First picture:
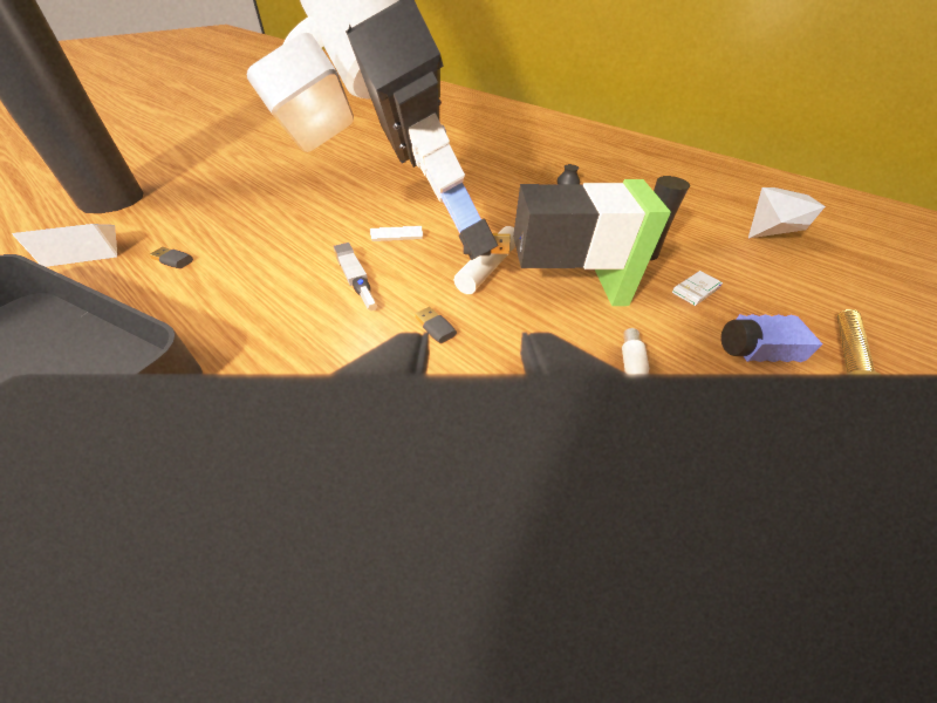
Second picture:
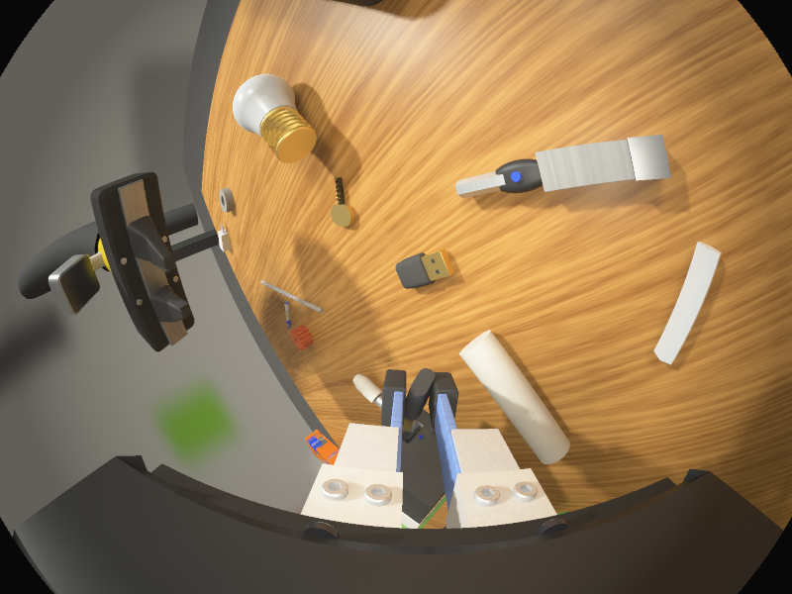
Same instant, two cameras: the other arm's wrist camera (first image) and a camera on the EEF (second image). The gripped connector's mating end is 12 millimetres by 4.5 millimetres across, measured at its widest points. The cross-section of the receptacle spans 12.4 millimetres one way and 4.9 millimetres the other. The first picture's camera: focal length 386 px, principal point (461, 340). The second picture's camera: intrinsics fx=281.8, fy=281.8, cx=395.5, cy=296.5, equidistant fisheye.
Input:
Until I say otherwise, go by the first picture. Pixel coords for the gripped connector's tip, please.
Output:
(509, 243)

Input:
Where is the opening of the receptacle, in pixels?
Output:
(521, 242)

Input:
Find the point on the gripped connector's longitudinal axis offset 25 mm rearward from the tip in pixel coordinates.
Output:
(470, 243)

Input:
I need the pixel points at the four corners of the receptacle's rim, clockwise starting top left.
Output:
(522, 231), (523, 235), (521, 252), (520, 248)

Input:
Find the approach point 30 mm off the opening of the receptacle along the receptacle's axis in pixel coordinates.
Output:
(475, 242)

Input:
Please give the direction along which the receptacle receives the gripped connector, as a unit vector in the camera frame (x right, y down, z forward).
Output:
[1.00, -0.01, 0.04]

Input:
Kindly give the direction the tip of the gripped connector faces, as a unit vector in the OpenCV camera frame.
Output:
[1.00, 0.02, -0.03]

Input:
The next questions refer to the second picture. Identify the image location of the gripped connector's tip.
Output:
(410, 420)

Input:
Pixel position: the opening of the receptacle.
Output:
(412, 431)

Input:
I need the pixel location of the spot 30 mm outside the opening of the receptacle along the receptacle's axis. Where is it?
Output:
(419, 394)

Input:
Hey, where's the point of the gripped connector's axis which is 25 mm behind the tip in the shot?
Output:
(420, 388)

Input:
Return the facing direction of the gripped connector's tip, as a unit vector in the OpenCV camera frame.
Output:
[-0.12, 0.81, 0.57]

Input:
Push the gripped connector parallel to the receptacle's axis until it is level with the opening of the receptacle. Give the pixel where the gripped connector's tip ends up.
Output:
(409, 428)

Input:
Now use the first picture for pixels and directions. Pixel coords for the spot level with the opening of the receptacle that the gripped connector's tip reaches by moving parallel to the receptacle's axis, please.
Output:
(522, 243)

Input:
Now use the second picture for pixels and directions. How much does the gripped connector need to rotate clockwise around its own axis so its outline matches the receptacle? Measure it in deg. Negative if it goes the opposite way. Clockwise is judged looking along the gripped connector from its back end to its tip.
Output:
14

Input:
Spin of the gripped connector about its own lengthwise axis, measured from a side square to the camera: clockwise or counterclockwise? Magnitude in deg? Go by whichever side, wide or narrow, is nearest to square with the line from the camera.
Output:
Clockwise, 10°

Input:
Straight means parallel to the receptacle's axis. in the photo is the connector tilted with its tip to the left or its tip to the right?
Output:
left

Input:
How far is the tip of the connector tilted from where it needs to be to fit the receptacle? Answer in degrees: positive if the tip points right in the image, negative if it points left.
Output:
-4°

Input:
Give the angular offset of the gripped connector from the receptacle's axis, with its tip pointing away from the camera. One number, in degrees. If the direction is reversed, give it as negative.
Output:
1

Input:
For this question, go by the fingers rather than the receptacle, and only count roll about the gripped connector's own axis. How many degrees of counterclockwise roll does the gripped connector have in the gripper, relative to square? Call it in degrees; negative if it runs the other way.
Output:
-23

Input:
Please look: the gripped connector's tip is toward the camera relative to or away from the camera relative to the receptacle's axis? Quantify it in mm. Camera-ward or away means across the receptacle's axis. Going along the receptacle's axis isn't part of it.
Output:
Away, 1 mm

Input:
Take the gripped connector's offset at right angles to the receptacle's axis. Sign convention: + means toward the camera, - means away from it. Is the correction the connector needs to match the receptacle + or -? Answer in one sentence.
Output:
The correction is +.
